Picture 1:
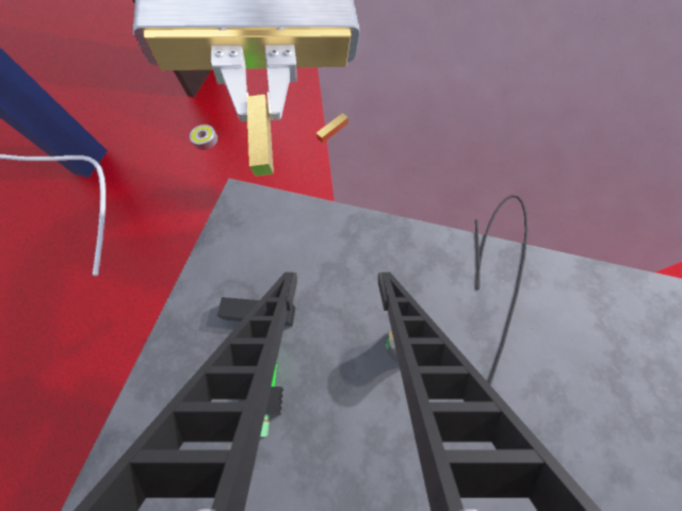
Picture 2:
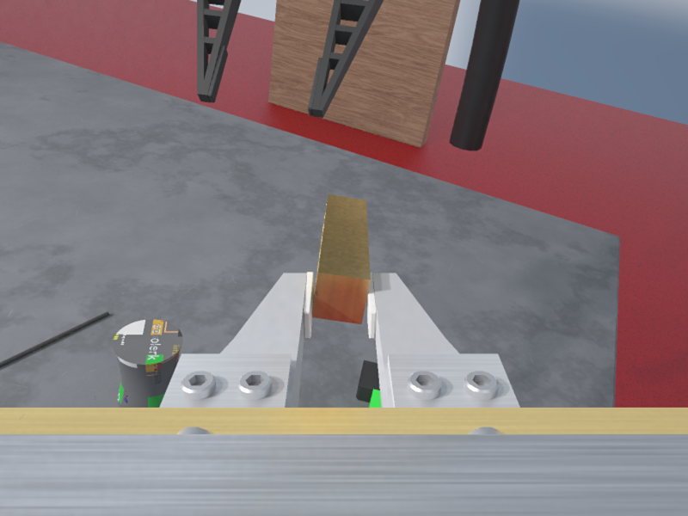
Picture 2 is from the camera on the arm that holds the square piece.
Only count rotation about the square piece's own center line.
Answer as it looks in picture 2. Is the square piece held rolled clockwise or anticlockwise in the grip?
clockwise

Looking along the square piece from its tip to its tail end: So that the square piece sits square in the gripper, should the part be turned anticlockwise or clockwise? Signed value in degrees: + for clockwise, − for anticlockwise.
8.6

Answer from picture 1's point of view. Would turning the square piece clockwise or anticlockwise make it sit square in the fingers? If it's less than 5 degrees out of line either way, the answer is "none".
clockwise

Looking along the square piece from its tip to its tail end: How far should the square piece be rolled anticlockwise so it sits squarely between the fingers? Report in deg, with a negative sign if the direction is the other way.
-8.6
